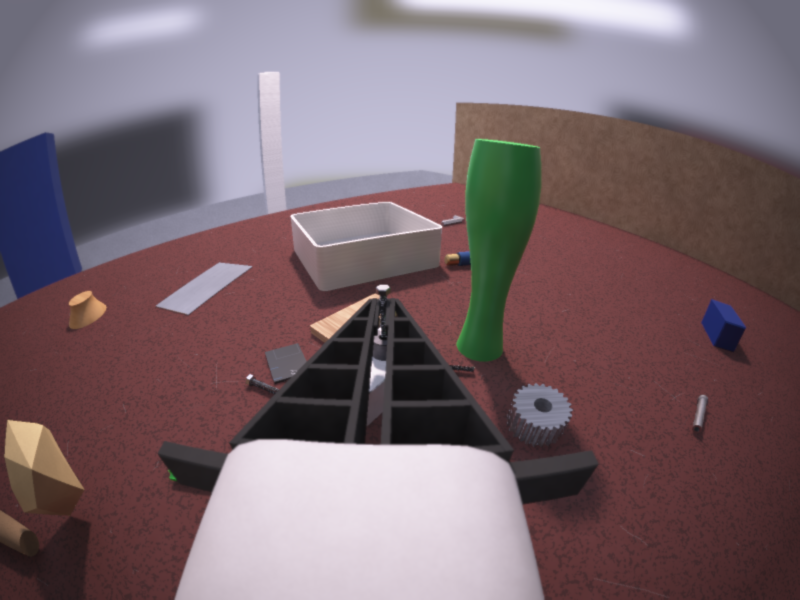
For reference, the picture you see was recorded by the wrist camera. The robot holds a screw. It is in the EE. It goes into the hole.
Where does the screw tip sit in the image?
[384, 335]

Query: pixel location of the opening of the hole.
[384, 336]

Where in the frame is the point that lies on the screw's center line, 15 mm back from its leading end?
[383, 311]

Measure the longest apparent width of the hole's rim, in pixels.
10

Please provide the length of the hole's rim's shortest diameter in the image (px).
6

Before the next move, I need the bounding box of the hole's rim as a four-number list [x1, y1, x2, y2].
[379, 334, 389, 340]

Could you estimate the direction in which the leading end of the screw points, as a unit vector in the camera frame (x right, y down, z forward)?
[0.00, 0.89, 0.46]

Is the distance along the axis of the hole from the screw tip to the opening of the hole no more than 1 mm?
yes

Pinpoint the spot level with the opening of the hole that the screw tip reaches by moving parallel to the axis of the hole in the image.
[384, 335]

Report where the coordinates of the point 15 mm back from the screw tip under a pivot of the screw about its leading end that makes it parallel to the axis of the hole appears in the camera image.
[384, 311]

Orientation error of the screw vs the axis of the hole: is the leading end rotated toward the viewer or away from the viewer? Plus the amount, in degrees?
2 deg toward

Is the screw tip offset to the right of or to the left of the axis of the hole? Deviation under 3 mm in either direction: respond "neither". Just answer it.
neither

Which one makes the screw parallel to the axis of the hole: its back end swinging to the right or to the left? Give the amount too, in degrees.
1 deg right
